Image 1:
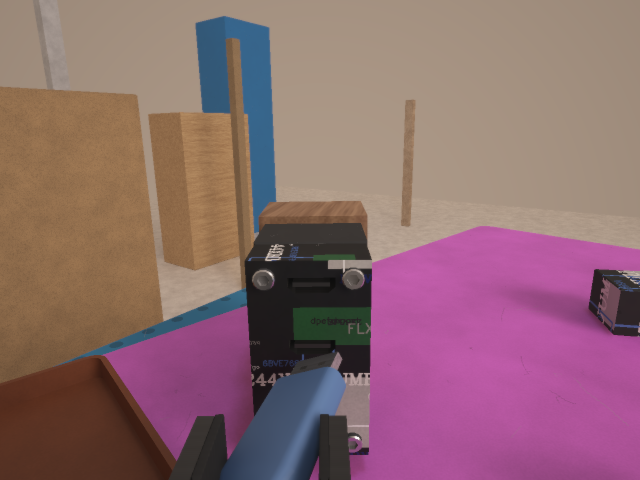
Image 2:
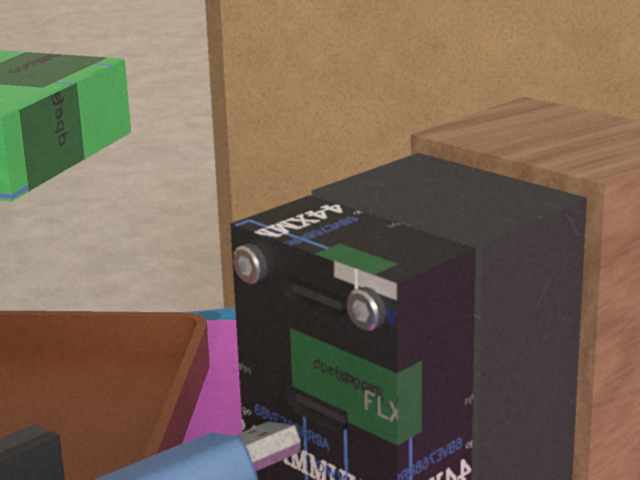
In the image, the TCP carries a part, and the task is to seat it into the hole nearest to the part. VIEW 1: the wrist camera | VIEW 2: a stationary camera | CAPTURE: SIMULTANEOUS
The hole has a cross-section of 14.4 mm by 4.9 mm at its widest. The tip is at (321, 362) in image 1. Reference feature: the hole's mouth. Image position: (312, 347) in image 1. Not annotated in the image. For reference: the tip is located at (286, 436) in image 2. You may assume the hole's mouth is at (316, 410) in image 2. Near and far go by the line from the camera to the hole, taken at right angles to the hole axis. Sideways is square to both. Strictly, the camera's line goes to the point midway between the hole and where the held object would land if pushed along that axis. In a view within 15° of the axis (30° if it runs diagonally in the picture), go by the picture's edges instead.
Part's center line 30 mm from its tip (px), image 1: (278, 446)
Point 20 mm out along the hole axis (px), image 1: (310, 384)
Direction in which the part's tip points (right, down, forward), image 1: [0.32, -0.39, 0.86]
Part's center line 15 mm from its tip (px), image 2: (200, 472)
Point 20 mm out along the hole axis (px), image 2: (224, 457)
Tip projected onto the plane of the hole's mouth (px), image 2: (328, 414)
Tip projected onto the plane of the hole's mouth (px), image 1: (321, 346)
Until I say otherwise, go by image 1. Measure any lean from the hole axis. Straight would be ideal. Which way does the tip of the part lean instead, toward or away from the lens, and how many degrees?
Toward the lens, 10°
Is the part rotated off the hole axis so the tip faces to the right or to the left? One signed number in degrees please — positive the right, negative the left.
18
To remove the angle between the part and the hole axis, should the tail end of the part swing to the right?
Yes
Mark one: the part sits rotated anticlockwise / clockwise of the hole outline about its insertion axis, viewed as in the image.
anticlockwise
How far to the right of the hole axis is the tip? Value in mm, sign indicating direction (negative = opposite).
3
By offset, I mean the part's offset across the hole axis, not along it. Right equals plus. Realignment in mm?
-3 mm
